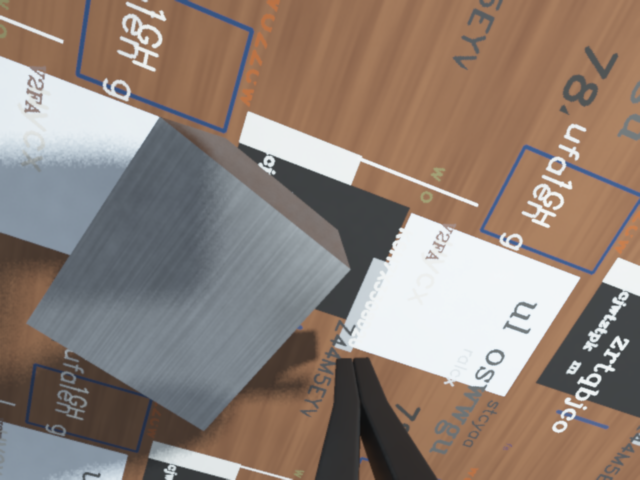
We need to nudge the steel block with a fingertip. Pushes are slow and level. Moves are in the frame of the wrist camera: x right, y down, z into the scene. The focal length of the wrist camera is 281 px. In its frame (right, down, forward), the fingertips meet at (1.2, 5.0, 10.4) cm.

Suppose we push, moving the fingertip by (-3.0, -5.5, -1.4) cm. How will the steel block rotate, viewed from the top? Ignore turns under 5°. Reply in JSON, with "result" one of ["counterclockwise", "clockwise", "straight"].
{"result": "counterclockwise"}

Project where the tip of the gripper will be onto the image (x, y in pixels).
(263, 226)

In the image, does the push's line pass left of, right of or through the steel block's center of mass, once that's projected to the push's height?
Right of it

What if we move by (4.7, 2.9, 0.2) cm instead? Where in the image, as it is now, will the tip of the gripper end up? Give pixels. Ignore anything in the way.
(475, 450)

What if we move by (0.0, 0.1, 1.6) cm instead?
(348, 359)
